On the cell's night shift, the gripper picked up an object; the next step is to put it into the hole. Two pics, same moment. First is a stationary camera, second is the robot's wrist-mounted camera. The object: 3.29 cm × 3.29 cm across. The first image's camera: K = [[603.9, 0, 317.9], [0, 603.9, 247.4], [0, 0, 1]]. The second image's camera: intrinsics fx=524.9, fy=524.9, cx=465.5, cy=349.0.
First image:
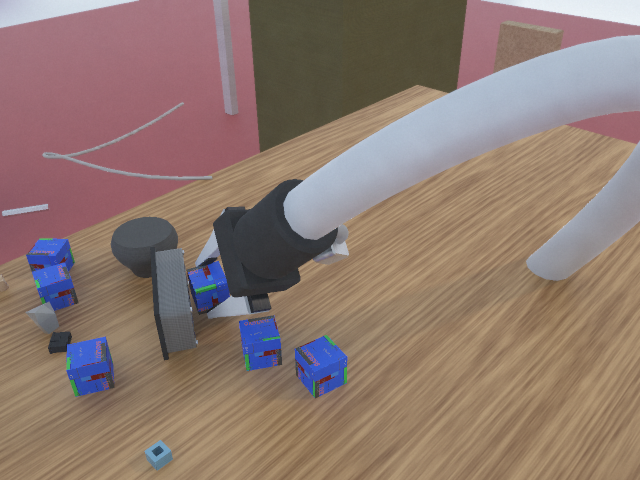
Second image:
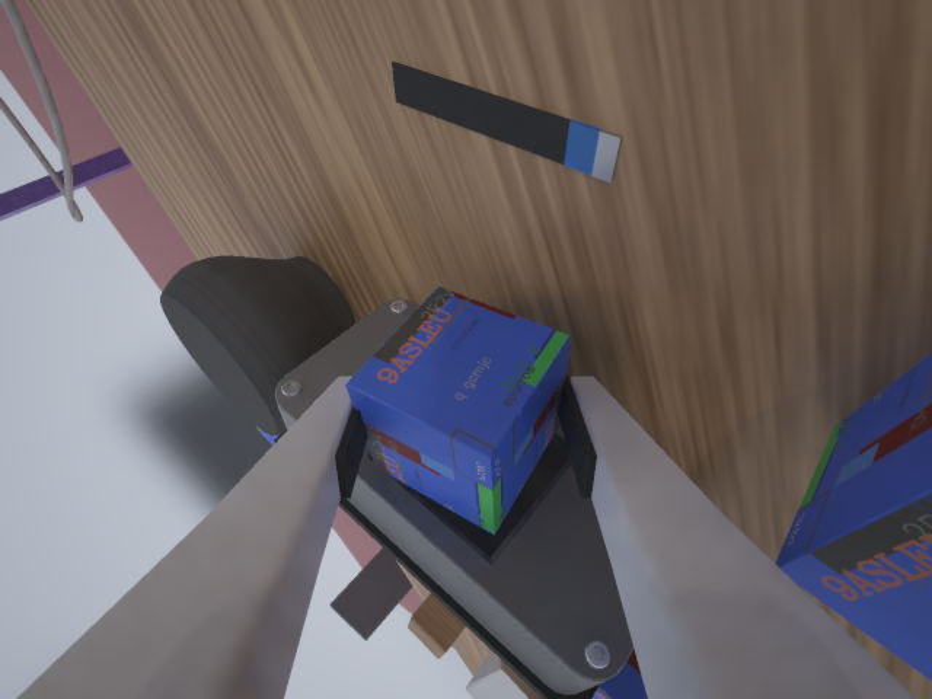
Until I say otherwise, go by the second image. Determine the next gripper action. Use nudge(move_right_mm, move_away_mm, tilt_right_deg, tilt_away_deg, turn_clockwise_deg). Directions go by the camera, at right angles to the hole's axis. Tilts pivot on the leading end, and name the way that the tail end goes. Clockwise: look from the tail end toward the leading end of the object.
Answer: nudge(2.4, 1.3, 8, -3, 8)

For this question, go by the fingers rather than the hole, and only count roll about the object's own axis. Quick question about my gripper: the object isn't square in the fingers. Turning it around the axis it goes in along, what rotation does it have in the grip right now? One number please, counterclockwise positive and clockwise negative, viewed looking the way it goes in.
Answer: -32°

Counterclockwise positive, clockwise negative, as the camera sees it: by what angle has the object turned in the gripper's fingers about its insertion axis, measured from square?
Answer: -32°
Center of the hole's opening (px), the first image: (189, 295)
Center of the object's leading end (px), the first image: (192, 292)
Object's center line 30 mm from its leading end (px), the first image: (222, 283)
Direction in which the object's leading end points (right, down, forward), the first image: [-0.92, 0.26, -0.30]
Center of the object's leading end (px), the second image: (469, 446)
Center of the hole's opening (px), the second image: (478, 450)
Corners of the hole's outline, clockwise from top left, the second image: (375, 455), (469, 367), (578, 445), (491, 555)
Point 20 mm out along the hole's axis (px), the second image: (486, 408)
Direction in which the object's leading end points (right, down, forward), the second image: [0.06, 0.67, 0.74]
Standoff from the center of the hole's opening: 4 mm
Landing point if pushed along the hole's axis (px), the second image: (468, 453)
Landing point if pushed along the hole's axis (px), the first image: (188, 292)

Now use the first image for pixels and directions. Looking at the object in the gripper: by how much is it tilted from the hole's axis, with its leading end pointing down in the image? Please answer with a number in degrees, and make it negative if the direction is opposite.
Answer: +6

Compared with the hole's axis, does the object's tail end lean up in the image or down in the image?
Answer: Up
